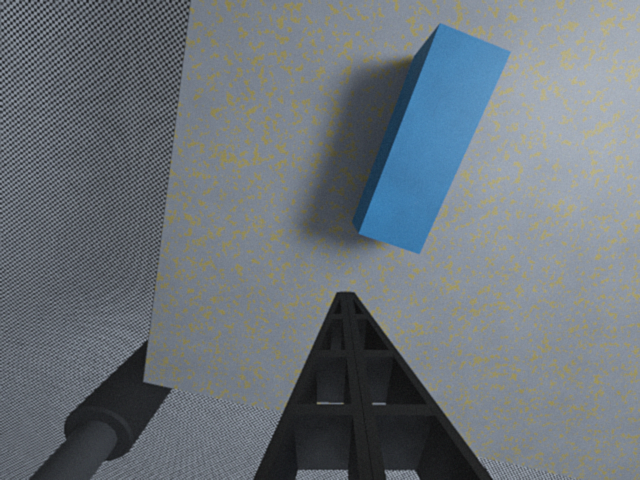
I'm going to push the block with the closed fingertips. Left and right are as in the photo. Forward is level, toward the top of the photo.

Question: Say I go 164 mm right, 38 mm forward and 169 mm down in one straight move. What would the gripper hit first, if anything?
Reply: Nothing
